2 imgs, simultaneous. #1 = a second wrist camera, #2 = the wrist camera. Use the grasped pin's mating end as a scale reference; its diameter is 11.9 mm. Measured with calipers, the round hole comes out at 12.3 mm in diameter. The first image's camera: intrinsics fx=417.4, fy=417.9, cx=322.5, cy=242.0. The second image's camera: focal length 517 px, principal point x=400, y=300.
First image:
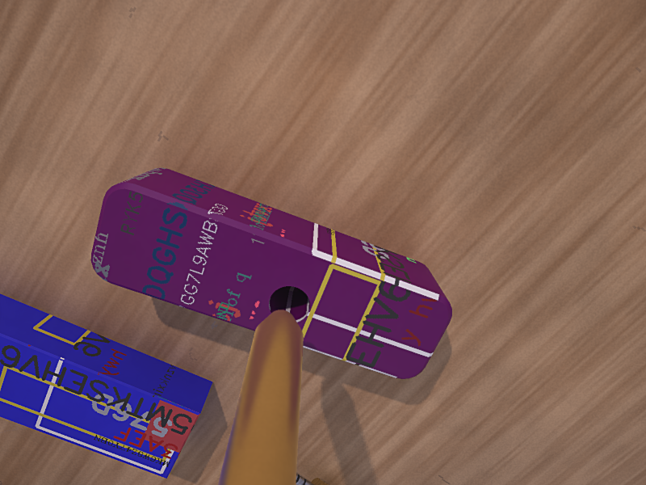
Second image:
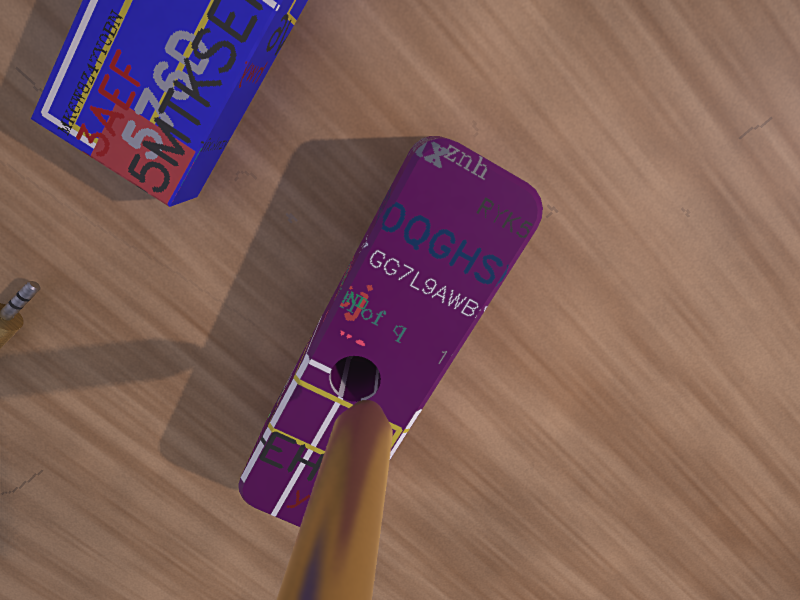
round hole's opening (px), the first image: x=289, y=305
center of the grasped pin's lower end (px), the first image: x=281, y=321
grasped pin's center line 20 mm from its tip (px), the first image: x=273, y=373
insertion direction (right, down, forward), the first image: [0.00, -0.32, 0.95]
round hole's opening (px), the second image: x=355, y=379
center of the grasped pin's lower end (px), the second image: x=367, y=414
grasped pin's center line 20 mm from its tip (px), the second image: x=353, y=476
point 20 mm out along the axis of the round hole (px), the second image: x=347, y=425
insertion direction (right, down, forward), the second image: [0.00, -0.32, 0.95]
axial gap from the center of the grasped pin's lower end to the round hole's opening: 16 mm
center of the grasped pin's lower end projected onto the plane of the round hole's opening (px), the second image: x=371, y=378
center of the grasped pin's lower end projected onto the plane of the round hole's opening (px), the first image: x=286, y=293

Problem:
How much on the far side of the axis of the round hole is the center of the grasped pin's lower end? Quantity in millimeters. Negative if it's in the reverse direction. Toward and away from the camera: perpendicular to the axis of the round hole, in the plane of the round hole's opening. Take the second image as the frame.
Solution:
-1

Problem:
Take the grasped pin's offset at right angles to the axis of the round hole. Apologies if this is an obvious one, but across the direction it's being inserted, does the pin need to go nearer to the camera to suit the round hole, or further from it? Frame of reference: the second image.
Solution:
further

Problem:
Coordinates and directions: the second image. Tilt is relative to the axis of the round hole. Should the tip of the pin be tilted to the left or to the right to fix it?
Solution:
The tip should be tilted to the left.

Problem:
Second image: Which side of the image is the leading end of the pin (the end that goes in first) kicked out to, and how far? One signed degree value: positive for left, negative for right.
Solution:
-3°

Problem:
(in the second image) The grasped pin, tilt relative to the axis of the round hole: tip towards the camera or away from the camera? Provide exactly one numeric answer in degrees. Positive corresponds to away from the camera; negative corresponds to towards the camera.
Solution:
-1

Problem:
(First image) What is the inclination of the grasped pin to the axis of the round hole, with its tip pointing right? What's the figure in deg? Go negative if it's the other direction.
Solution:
-1

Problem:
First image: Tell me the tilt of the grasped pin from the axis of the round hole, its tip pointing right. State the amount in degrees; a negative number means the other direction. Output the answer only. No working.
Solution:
-1
